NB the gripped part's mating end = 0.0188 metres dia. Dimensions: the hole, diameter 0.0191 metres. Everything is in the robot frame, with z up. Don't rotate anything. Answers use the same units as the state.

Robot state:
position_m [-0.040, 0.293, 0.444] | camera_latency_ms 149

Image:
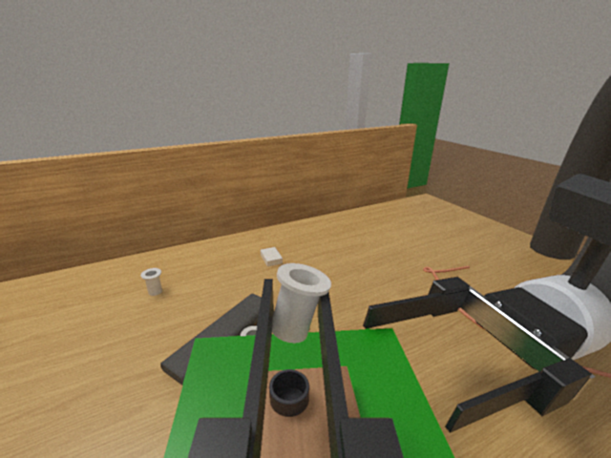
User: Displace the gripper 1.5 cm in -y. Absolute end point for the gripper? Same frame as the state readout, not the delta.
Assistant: [-0.040, 0.278, 0.444]
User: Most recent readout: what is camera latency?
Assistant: 149 ms
